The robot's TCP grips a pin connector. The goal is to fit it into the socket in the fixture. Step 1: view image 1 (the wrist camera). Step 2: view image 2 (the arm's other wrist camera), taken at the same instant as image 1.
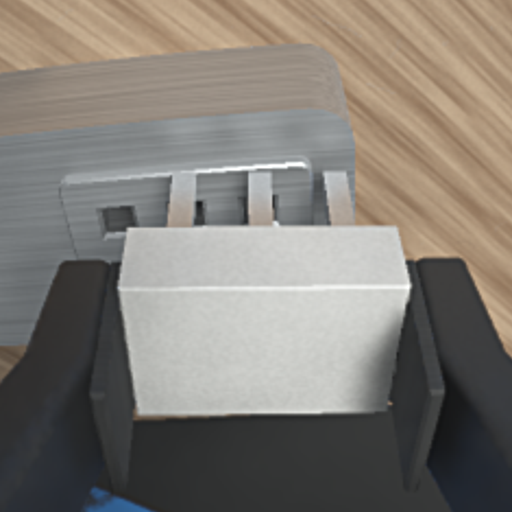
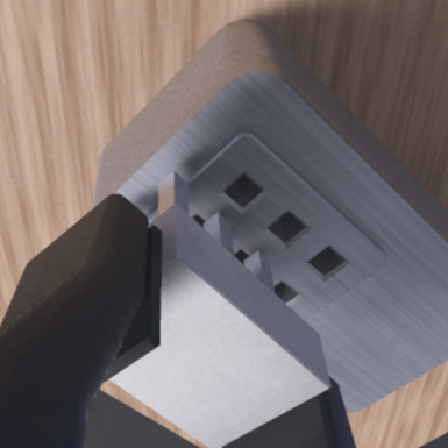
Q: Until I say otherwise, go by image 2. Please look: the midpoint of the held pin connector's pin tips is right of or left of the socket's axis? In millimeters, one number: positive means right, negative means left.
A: -13

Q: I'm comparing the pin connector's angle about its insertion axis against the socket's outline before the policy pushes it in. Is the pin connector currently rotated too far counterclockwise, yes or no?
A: No.

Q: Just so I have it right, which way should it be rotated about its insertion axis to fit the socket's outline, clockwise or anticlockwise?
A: Anticlockwise

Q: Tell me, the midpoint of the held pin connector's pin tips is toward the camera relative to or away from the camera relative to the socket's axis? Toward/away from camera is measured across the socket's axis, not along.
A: Toward

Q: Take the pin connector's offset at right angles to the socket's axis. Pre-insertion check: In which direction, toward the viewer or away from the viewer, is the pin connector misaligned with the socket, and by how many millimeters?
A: Toward the viewer, 5 mm
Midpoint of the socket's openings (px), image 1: [192, 244]
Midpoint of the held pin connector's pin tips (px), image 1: [259, 210]
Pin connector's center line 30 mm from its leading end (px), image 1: [263, 342]
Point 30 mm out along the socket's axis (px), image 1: [184, 375]
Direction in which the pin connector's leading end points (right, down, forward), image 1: [0.00, -0.67, 0.74]
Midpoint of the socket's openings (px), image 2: [263, 248]
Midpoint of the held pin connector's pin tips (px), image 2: [193, 241]
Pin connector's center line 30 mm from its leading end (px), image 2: [196, 354]
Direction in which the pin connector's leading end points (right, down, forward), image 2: [0.00, -0.67, 0.74]
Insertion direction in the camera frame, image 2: [0.00, -0.67, 0.74]
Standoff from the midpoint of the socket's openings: 1 mm
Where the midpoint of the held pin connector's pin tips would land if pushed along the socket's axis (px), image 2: [192, 236]
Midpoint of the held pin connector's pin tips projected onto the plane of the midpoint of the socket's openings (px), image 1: [259, 205]

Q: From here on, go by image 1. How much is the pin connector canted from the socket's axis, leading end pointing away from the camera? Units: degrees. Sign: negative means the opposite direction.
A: 0
